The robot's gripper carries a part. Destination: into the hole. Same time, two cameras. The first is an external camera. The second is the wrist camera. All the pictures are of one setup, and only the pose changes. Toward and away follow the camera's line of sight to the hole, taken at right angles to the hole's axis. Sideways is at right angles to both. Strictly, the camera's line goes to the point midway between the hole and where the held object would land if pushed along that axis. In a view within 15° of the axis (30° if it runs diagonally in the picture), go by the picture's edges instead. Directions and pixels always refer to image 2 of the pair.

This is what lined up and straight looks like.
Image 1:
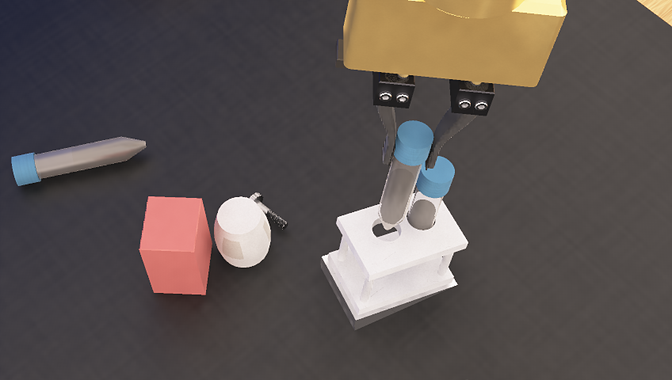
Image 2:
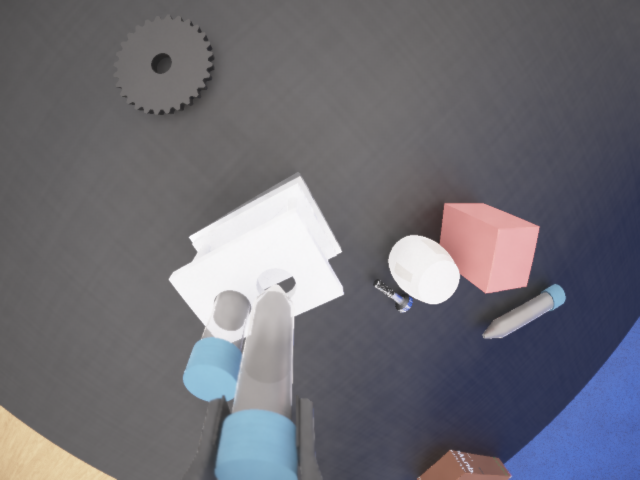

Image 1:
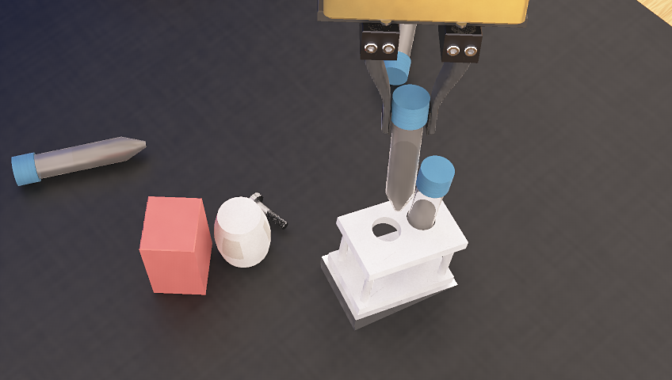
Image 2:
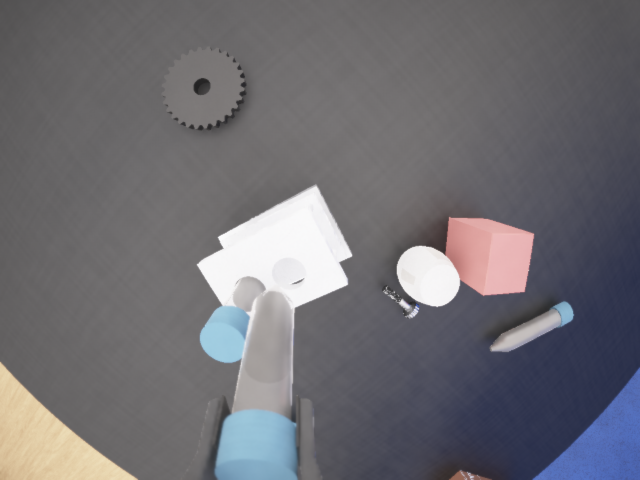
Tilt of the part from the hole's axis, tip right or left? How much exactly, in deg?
left, 8°
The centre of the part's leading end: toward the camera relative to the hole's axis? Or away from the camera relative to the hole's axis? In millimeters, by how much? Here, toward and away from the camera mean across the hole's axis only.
toward, 3.1 mm
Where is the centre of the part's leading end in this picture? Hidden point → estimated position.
(275, 288)

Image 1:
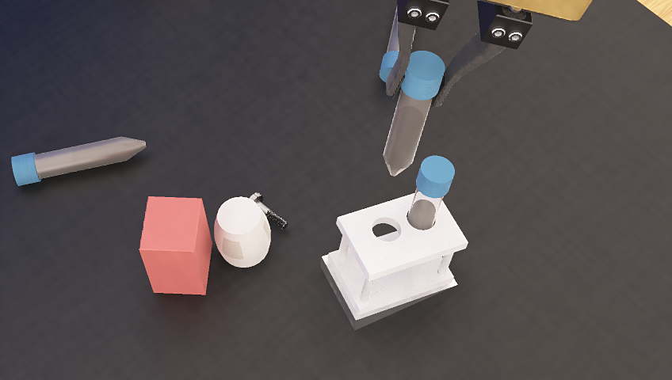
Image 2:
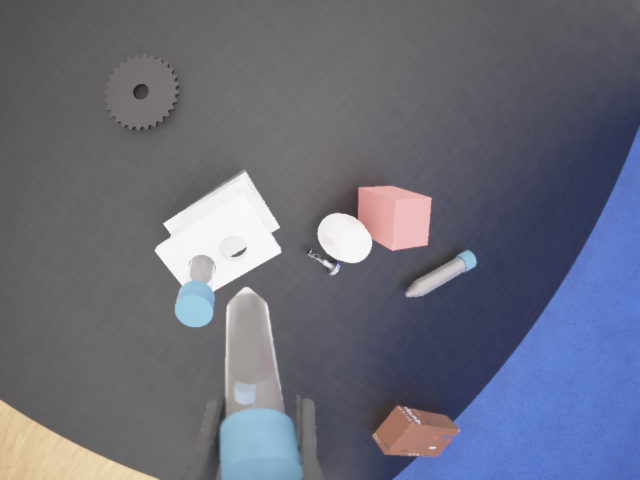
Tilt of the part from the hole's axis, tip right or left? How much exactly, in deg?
0°
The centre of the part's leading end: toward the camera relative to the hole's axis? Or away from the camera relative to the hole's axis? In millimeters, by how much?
toward, 8.8 mm
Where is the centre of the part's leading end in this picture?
(246, 291)

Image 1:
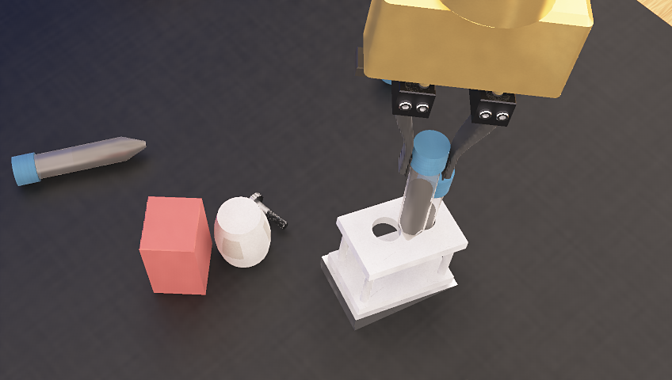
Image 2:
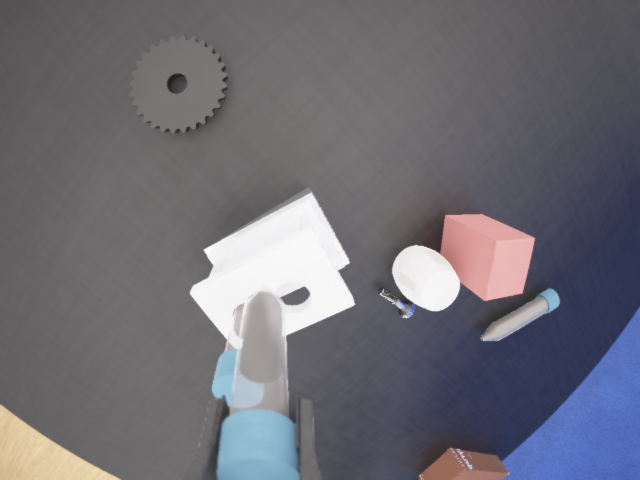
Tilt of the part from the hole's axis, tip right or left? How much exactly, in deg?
left, 2°
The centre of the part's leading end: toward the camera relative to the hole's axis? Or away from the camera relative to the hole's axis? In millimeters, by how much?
toward, 8.7 mm
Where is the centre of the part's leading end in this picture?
(265, 289)
